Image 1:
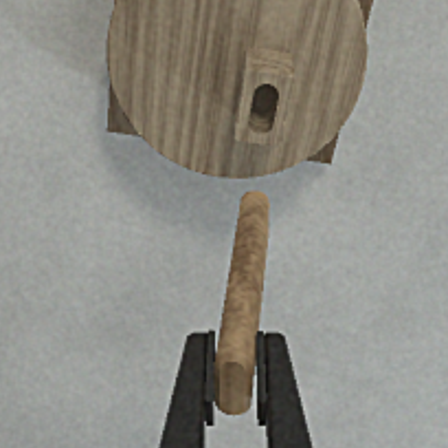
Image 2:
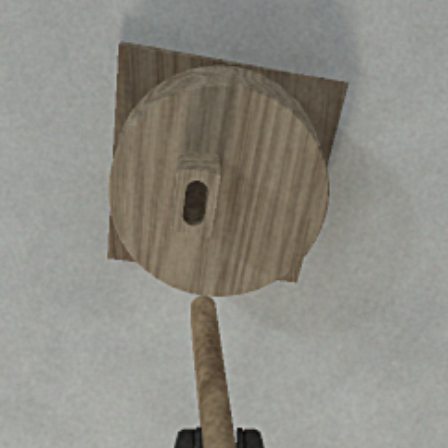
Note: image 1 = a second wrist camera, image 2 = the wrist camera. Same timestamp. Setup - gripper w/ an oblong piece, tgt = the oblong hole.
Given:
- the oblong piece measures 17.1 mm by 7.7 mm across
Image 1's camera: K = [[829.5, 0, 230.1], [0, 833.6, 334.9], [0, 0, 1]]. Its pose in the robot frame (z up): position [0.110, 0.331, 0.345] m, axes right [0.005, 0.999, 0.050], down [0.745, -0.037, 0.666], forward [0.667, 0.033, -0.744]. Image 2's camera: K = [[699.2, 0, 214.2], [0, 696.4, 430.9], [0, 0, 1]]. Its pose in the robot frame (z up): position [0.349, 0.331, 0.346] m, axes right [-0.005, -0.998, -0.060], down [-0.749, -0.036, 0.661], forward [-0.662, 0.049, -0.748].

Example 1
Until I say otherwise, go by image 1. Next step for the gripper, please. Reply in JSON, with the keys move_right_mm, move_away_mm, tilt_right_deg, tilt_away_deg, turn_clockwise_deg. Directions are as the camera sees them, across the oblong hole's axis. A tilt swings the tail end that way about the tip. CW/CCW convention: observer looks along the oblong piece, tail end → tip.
{"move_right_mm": 2.9, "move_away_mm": 4.7, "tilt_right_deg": 4, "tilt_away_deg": 2, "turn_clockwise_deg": 9}
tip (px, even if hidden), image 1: [254, 217]
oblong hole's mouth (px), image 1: [263, 109]
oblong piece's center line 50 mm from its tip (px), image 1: [239, 337]
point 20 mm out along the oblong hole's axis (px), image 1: [264, 138]
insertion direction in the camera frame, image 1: [0.02, -0.66, 0.75]
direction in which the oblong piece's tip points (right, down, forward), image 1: [0.09, -0.63, 0.77]
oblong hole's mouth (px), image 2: [195, 203]
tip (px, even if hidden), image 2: [203, 317]
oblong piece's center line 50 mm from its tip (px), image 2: [216, 429]
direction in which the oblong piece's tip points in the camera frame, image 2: [-0.08, -0.69, 0.72]
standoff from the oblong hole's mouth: 71.6 mm
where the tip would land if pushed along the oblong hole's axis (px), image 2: [203, 215]
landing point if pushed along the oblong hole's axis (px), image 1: [254, 96]
